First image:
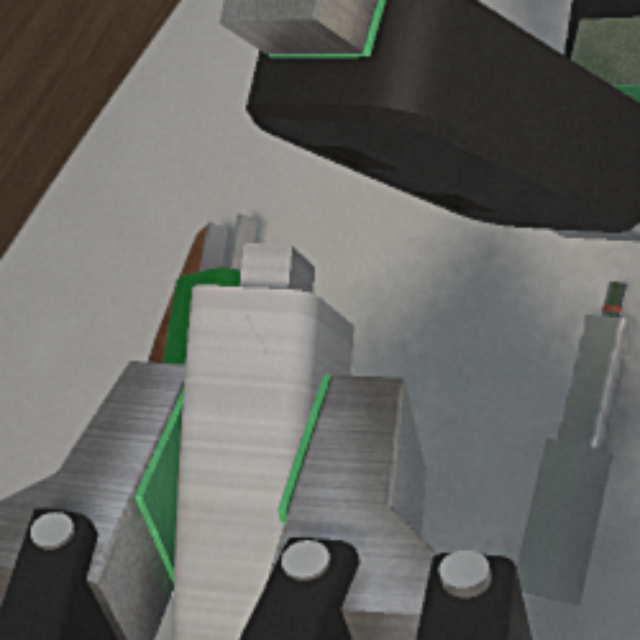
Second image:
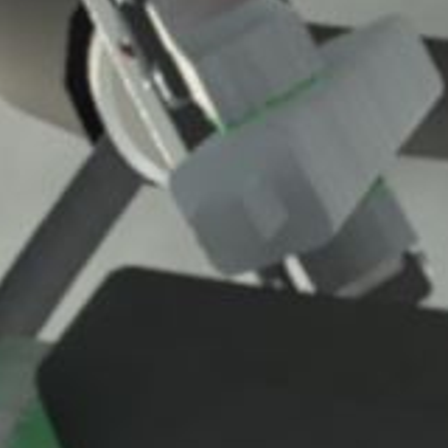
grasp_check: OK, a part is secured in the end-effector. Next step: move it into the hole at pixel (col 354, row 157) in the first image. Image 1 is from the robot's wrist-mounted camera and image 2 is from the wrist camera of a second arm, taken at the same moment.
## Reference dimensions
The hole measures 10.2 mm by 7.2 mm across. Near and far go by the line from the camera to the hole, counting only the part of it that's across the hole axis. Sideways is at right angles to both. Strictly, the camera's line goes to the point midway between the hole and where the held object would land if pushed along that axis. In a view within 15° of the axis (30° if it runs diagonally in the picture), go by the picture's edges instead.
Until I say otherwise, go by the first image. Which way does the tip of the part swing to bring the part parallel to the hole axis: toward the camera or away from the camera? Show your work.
If it were straight, the part would be seen about 84° from end-on
It's seen about 75° from end-on
Its rear end leans 84 - 75 = 9° toward the camera, so its tip points away from the camera
Answer: Toward
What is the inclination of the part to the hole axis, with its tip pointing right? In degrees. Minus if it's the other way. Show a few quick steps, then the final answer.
Tip at (280, 254)
30 mm back along its center line: (261, 509)
If it were straight, that would be at (237, 504)
The difference has a component of 25.1 px right
At about 8.83 px/mm, that's 25.1 / 8.83 = 2.8 mm
Its rear end leans asin(2.8 / 30) = 5° that way, so its tip points left
Answer: -5
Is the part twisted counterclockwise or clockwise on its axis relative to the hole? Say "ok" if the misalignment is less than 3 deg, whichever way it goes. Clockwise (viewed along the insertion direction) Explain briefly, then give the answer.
Across its tip, its midline runs from (258, 253) to (303, 255)
Matched to the hole, that would run from (263, 256) to (297, 252)
So it's rolled about 24° clockwise
Answer: Clockwise
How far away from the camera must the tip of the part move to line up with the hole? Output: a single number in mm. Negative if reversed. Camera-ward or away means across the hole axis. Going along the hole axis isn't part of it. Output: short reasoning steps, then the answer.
The first image: tip at (280, 254), hole at (354, 157)
The second image: tip at (225, 229), hole at (238, 325)
Let g be the gap along the axis, d the offset away from the first image's camera, and s the offset to the right in the first image
s ≈ -6.5 mm
In the first image it looks 13.1 mm out along the axis: 0.98 g + 0.19 d = 13.1
In the second image it looks 8.3 mm out along the axis: 0.75 g + 0.65 d - 0.1 s = 8.3
Solving: g = 14.3 mm, d = -4.7 mm
Answer: 4.7
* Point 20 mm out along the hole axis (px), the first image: (324, 316)
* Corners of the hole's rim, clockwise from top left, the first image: (306, 145), (348, 146), (401, 170), (359, 168)
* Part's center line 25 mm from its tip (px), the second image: (305, 146)
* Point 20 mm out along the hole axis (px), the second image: (307, 218)
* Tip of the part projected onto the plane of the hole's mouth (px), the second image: (172, 305)
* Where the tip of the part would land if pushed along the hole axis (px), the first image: (304, 138)
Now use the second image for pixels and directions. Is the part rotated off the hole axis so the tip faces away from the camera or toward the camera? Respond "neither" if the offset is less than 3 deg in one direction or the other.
Toward
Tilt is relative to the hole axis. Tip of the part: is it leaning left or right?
Left.
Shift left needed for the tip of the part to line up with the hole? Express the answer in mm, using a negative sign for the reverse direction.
-7.0
